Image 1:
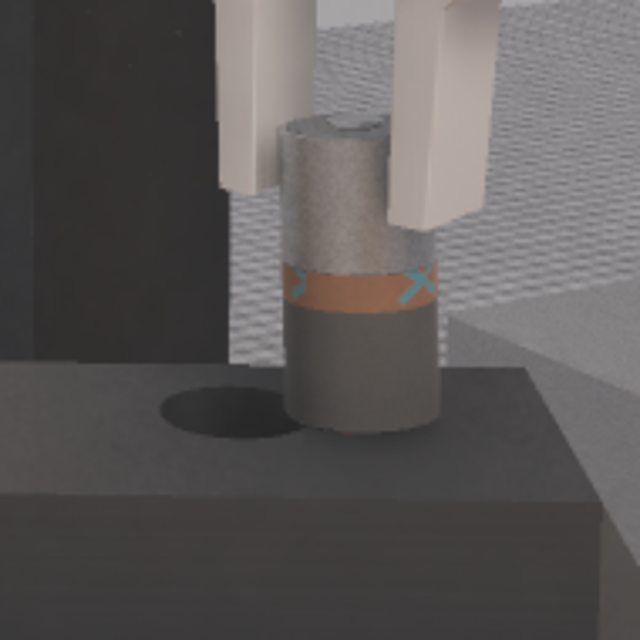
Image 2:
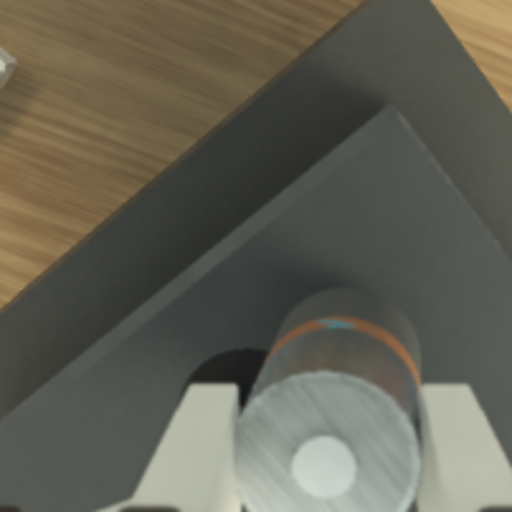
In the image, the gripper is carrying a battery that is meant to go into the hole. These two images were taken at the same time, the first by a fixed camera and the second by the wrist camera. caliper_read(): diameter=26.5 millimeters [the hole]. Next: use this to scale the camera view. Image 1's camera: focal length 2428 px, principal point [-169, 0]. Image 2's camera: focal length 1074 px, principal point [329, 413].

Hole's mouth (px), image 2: [249, 417]

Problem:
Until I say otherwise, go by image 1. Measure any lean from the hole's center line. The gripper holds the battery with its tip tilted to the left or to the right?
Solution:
The tip is tilted to the right.

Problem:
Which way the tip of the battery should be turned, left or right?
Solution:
It should be turned to the left.
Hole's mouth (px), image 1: [235, 411]

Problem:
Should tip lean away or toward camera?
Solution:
away

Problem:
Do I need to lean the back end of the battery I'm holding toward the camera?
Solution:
Yes.
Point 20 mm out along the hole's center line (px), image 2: [239, 461]
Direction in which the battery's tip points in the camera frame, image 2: [0.07, -0.34, 0.94]
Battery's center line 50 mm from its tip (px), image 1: [355, 125]
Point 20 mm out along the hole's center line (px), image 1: [236, 301]
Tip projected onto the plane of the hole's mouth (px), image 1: [361, 417]
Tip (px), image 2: [347, 357]

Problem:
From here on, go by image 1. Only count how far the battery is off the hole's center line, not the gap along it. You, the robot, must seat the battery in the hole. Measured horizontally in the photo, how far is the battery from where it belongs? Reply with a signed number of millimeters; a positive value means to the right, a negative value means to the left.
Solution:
+21.4 mm
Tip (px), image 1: [362, 412]
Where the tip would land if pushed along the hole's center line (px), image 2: [347, 356]
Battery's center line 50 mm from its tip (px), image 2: [325, 465]
